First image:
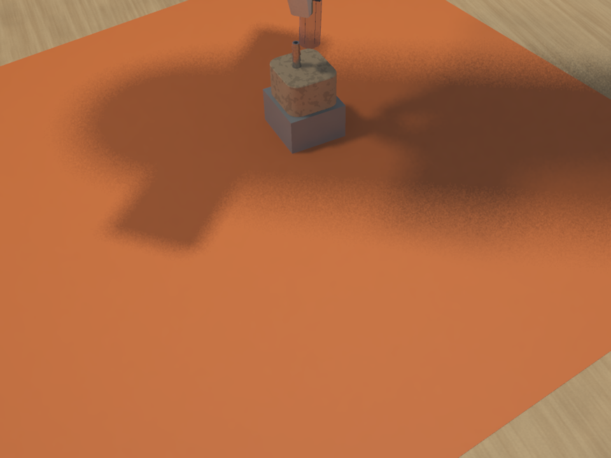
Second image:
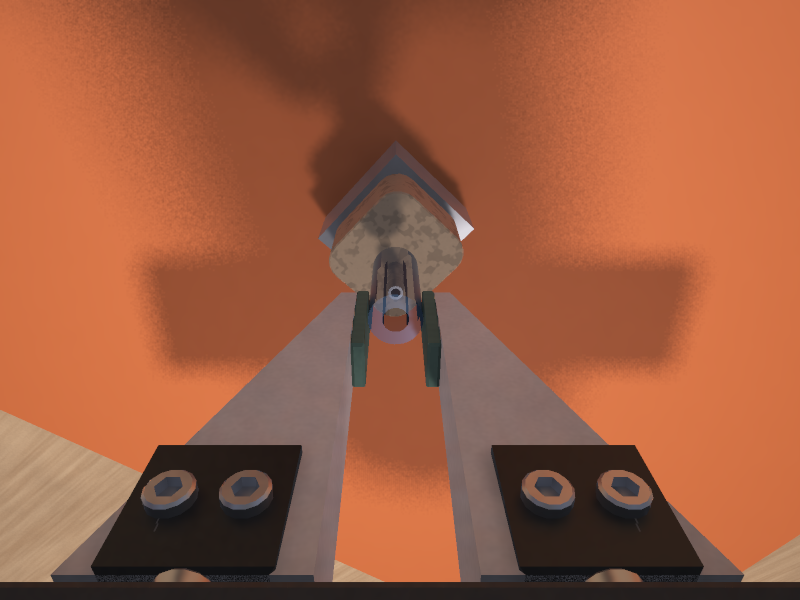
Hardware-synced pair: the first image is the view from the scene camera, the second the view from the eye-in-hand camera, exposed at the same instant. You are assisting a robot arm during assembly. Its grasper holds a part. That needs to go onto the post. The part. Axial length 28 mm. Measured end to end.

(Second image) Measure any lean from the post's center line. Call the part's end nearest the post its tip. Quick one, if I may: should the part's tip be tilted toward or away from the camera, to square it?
Toward

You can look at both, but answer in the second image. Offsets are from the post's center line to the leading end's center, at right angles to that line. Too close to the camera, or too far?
Too close.

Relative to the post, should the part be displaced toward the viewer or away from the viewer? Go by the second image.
Away from the viewer
